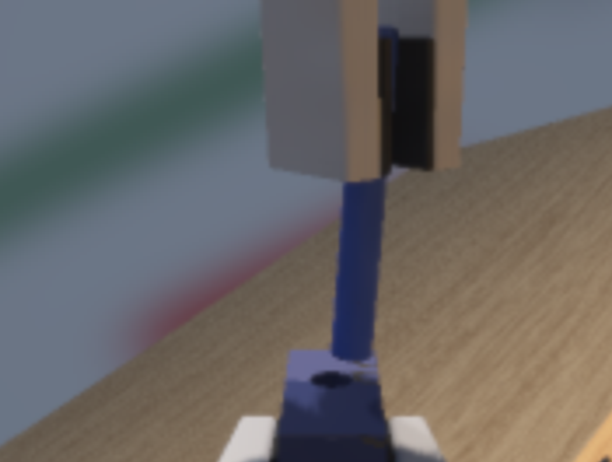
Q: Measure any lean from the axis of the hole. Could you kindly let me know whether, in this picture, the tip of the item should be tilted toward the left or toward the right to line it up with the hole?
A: The tip should be tilted toward the right.
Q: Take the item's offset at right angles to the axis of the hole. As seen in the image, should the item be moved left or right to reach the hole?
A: Left
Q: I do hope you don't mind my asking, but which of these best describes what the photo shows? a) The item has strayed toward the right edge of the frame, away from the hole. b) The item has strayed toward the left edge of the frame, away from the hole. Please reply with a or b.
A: a
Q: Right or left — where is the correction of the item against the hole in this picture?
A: Left
